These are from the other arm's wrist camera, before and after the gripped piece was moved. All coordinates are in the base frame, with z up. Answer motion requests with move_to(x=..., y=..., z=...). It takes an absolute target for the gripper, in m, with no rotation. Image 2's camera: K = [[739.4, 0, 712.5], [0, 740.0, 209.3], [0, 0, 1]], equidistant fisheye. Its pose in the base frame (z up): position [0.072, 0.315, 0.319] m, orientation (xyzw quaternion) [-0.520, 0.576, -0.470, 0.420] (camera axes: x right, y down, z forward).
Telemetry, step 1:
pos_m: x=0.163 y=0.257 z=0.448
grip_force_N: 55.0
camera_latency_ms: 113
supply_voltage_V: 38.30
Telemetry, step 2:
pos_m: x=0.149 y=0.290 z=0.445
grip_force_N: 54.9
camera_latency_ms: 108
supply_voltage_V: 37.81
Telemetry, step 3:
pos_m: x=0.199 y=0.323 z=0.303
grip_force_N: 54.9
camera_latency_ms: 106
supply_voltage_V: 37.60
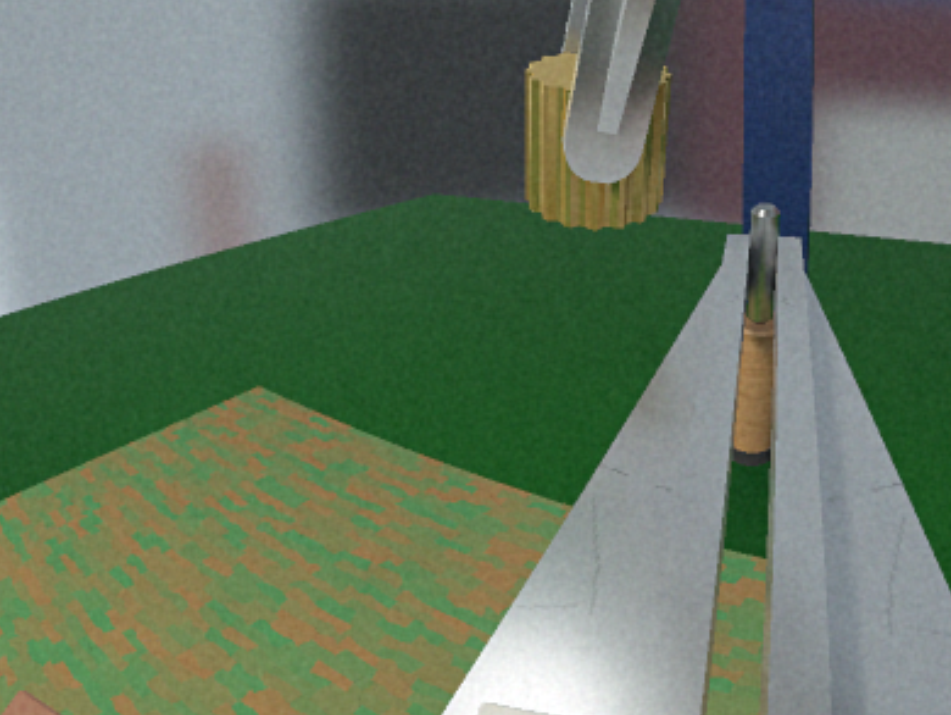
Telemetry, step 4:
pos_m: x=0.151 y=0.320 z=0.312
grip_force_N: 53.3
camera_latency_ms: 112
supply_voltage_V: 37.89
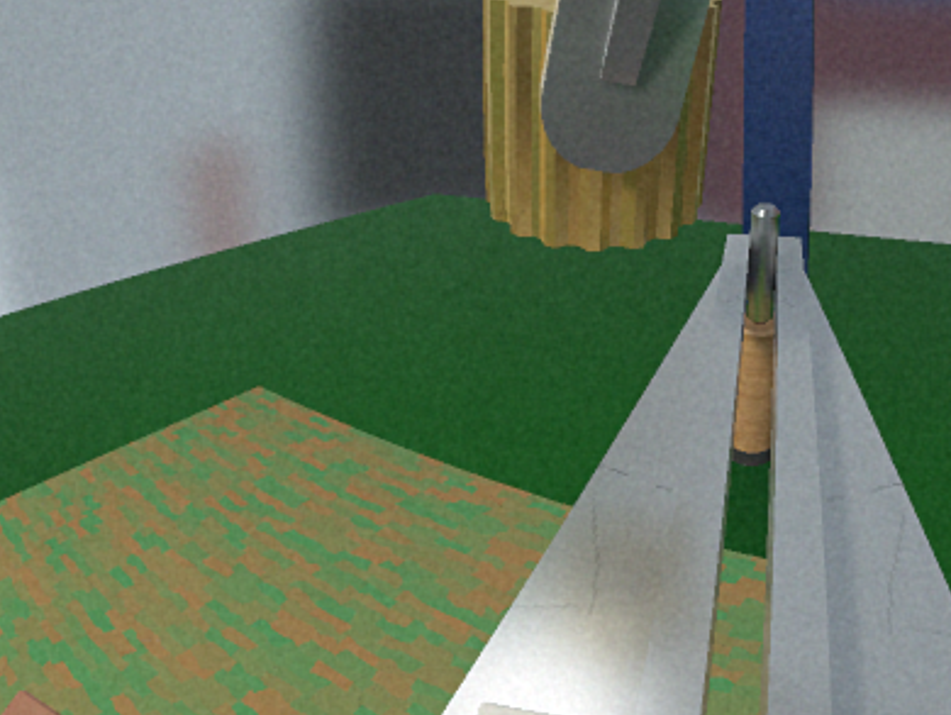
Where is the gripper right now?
x=0.151 y=0.320 z=0.312
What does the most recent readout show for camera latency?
112 ms
